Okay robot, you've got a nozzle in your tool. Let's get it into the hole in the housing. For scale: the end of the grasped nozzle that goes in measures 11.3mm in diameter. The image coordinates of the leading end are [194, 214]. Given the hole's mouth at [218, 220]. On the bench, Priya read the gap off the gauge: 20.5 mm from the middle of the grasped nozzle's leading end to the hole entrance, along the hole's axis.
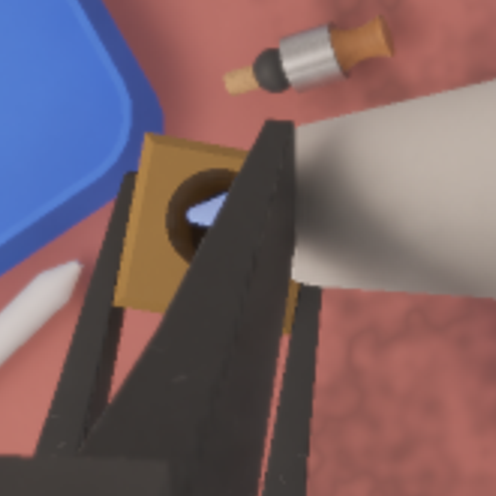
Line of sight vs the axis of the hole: 4°
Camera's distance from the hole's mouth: 23.6 cm
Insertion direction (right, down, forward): [-0.09, 0.05, 0.99]
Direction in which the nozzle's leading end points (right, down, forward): [-0.43, 0.03, 0.90]
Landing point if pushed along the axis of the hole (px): [203, 220]
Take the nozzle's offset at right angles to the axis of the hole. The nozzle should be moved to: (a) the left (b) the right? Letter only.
b
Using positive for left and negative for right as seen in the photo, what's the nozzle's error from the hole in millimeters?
+2 mm
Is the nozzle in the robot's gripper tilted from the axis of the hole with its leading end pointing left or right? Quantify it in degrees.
20° left
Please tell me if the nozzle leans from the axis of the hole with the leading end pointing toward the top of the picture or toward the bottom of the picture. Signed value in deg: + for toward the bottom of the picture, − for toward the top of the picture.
-1
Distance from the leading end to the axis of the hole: 2 mm
